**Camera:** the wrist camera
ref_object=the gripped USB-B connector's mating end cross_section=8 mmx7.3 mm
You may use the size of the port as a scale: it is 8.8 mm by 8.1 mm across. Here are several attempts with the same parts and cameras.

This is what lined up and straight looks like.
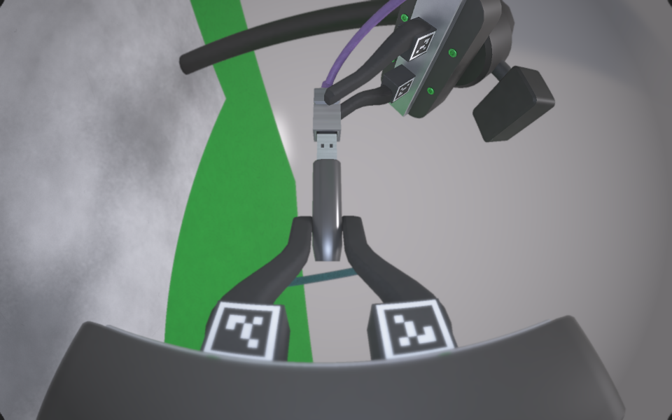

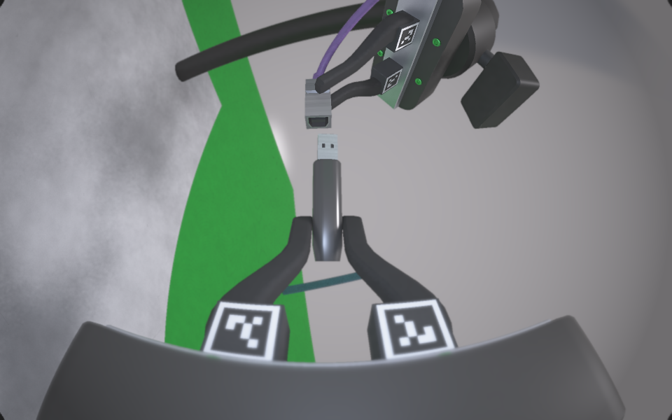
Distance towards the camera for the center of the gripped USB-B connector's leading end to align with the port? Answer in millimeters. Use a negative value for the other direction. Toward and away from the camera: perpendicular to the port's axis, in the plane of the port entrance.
-2

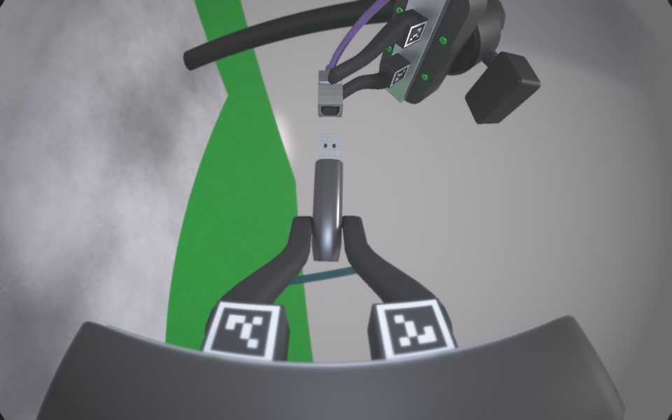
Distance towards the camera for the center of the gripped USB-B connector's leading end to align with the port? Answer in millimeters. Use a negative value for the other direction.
-5

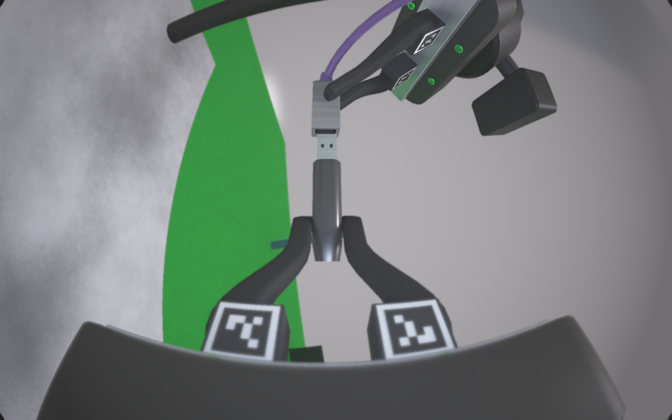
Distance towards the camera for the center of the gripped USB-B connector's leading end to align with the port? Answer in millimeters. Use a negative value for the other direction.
2

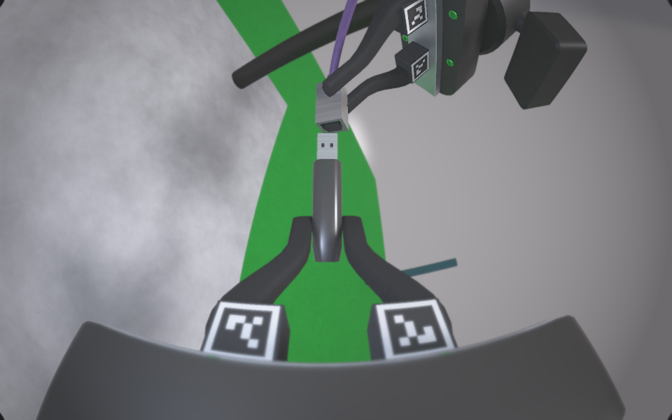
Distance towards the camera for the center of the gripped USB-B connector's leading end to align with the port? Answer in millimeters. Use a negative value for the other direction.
-1

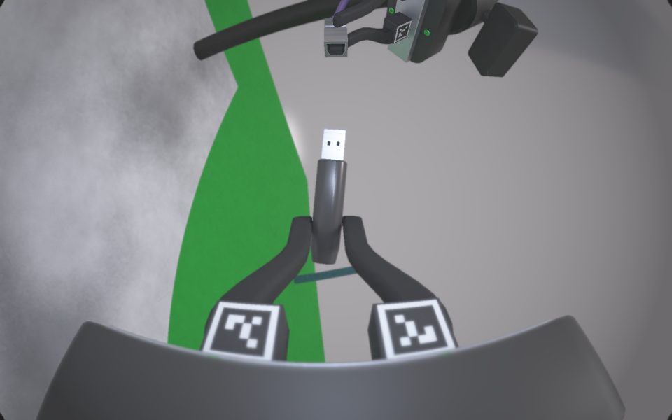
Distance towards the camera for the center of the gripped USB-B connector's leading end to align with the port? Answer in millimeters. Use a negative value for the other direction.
-1

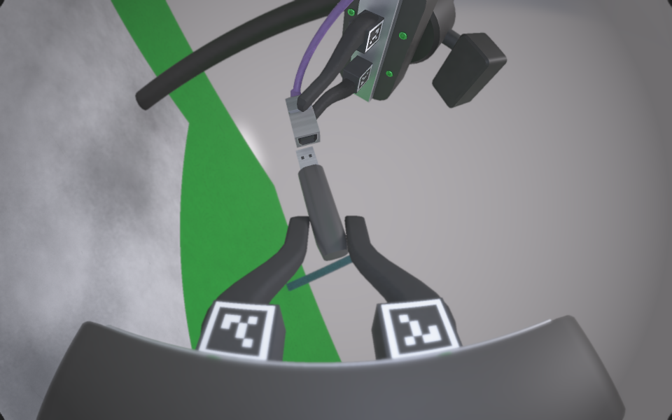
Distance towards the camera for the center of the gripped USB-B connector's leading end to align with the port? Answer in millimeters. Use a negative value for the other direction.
3
